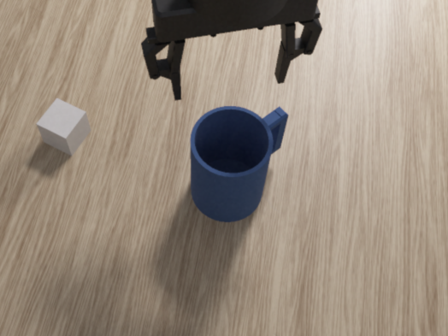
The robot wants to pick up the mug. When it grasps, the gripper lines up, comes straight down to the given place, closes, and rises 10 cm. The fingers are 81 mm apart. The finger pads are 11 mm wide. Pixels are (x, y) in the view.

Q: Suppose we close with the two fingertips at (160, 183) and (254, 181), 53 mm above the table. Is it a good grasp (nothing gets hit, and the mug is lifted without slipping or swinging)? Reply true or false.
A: false
